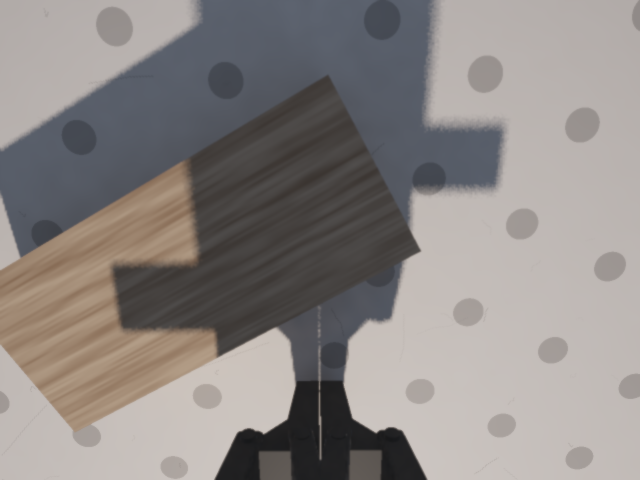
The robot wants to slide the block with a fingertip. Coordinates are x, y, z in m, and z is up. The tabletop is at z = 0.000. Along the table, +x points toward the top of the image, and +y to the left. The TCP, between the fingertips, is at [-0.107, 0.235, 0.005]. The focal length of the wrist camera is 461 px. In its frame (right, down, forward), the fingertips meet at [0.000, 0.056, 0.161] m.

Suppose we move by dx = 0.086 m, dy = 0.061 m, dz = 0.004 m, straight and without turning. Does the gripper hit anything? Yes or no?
Yes
